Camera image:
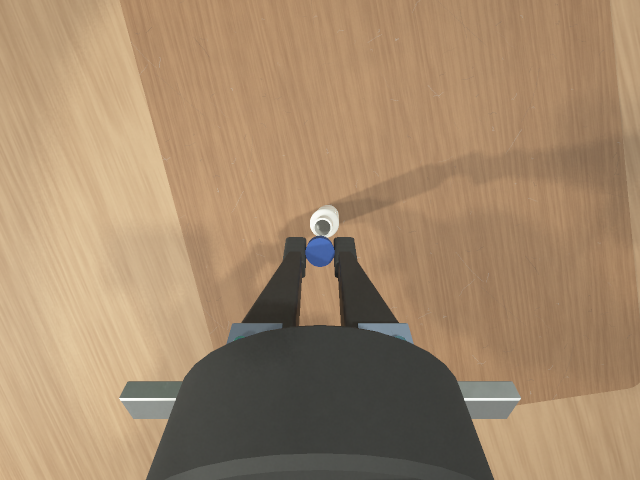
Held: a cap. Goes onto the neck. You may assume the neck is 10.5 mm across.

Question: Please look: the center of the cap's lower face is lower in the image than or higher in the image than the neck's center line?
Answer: lower
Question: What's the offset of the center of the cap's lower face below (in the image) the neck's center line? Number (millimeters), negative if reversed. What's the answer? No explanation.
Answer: 11.0
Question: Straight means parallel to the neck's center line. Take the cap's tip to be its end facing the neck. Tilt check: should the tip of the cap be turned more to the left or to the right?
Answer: right
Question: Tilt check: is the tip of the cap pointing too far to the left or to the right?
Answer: left
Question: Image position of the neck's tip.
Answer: (322, 227)
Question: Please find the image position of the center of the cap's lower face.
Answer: (320, 248)
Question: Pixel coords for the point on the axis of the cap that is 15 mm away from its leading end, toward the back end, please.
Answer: (320, 252)
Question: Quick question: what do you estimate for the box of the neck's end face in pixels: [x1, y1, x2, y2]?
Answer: [312, 217, 332, 237]
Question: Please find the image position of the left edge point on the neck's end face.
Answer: (312, 227)
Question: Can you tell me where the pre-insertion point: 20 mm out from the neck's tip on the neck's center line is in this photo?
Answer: (320, 232)
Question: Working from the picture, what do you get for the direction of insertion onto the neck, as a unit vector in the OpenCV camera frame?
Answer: [0.06, -0.13, 0.99]
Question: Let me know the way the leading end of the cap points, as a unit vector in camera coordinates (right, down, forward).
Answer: [0.00, -0.08, 1.00]
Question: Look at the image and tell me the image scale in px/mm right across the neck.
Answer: 1.9
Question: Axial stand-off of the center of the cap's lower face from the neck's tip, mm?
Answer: Can't tell exactly from nearly end-on: about 0 to 8 mm. A look from the side would help.
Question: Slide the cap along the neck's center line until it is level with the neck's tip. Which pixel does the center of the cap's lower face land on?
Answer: (320, 248)
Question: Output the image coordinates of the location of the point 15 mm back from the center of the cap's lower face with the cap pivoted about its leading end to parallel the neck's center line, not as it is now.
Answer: (318, 254)
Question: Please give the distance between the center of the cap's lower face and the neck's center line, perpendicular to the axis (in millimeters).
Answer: 11.1 mm
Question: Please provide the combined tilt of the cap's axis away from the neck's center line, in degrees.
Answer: 5 deg
